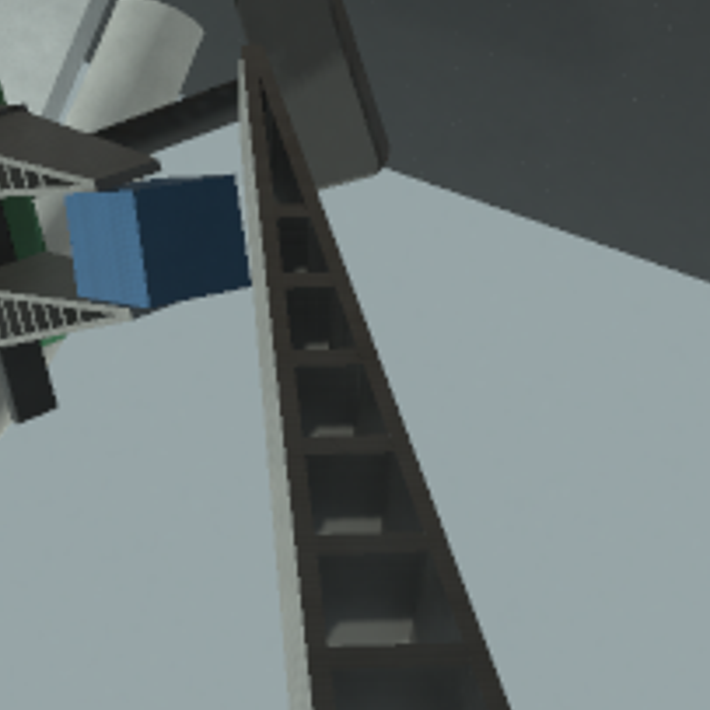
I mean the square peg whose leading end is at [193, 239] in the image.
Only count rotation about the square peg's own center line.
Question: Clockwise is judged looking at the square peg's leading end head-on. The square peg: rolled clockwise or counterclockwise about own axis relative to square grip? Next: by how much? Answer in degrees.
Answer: clockwise, 8.3°
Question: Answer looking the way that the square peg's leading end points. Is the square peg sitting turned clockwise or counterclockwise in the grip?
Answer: counterclockwise
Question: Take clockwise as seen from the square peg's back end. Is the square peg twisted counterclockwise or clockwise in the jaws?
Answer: counterclockwise
